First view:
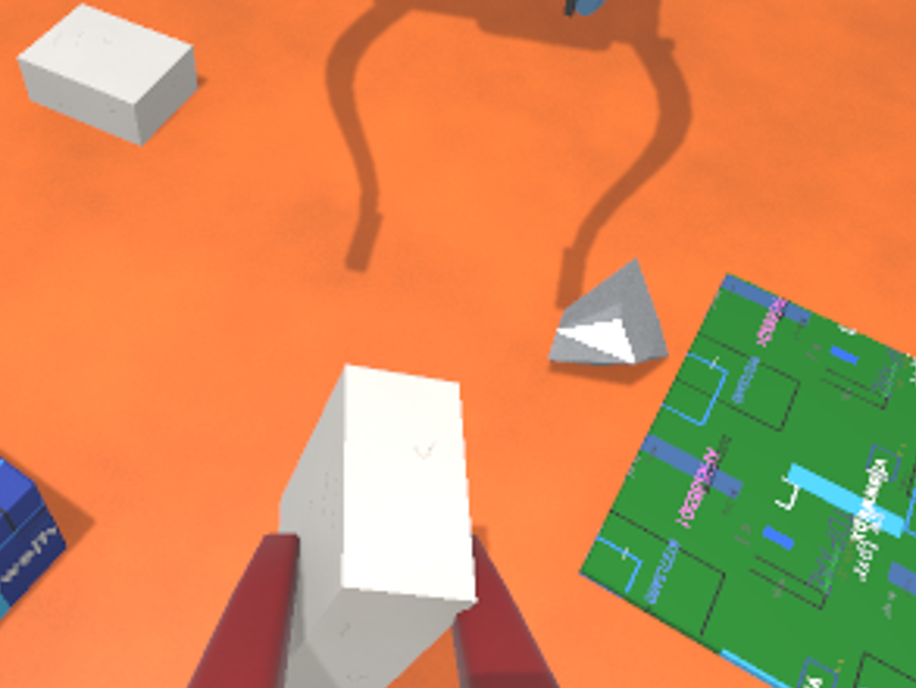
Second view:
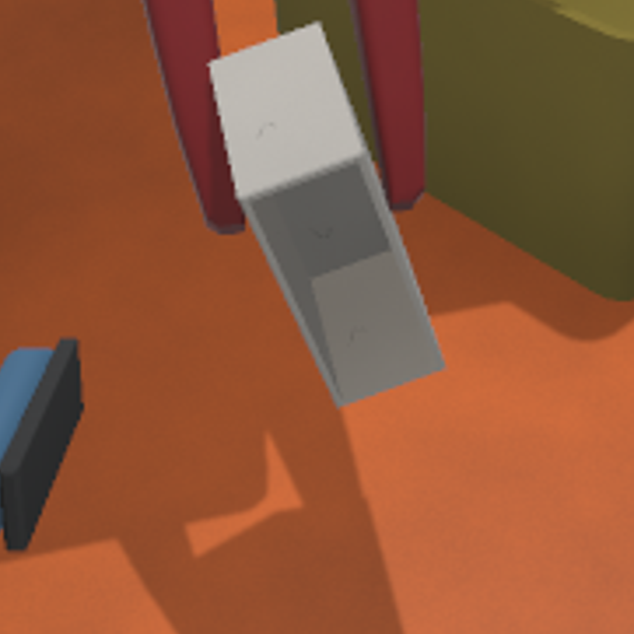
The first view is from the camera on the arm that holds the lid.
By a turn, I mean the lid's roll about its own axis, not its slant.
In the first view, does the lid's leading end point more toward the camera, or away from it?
Away

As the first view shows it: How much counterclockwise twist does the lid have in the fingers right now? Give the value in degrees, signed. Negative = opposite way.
-16

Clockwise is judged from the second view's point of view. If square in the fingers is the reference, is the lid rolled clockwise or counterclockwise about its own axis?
Counterclockwise
